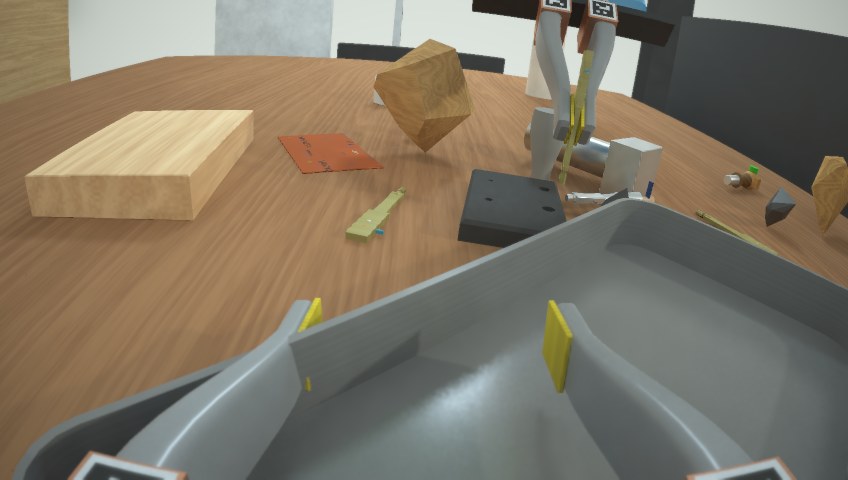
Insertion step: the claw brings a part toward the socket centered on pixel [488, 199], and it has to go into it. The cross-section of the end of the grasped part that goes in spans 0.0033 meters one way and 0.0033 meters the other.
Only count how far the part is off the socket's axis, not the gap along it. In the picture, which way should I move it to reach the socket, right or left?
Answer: left

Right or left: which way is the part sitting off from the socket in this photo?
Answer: right

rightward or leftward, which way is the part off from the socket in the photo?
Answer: rightward

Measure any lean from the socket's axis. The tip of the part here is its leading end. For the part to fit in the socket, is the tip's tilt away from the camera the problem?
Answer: No

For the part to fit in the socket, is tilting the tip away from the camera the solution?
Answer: Yes

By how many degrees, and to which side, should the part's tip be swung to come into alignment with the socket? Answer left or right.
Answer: 2 degrees, right

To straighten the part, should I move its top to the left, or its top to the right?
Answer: Top to the left
